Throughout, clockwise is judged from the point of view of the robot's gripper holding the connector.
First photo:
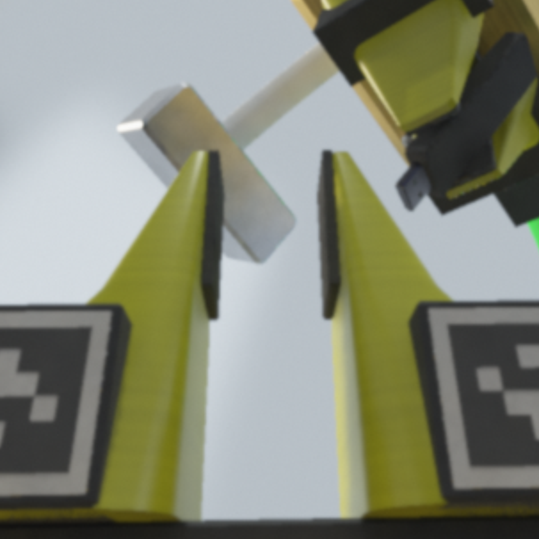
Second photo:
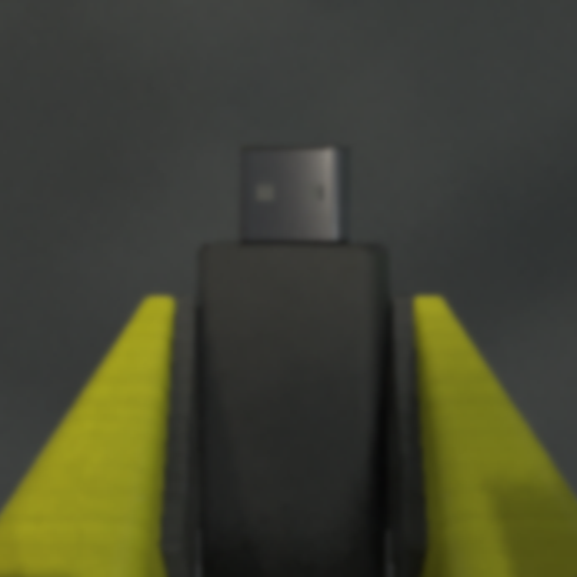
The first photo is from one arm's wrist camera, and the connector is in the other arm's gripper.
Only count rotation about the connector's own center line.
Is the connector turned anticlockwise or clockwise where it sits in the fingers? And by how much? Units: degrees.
17° anticlockwise
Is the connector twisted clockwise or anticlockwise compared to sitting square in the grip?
anticlockwise
